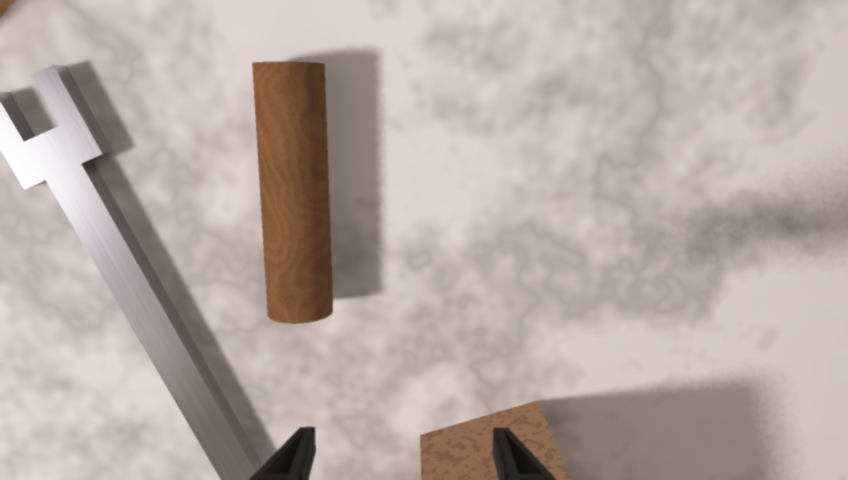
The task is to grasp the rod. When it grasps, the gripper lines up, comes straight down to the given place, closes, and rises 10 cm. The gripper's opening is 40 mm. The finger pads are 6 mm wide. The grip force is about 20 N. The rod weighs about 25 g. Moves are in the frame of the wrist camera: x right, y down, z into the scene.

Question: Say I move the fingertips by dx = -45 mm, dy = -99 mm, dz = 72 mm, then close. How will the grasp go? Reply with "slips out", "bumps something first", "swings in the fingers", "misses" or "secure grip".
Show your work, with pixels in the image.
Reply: Open fingertips: [223, 83] and [339, 85]
Their height above the table: 12 mm
Way in: clear.
The fingers overlap it by 13 mm from their tips.
Width at the pads: 24 mm
Once gripped, the pads press on it head-on.
Weight: about 25 g
Center of mass: [295, 193], 38 mm horizontally from the middle of where it's gripped
The pads can hold that.
Answer: secure grip

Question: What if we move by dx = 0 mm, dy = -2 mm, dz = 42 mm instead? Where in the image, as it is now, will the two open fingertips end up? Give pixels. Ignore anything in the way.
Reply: [341, 386] and [476, 387]

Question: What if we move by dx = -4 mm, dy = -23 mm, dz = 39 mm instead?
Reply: [327, 316] and [464, 317]

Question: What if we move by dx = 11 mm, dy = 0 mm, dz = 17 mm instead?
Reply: [370, 417] and [527, 418]

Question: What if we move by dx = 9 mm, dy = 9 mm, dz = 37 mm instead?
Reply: [370, 429] and [509, 430]

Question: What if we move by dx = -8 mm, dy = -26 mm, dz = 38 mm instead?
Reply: [312, 304] and [451, 305]

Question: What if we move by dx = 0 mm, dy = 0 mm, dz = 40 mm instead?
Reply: [340, 393] and [477, 394]

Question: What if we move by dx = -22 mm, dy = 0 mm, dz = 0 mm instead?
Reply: [218, 439] and [396, 439]
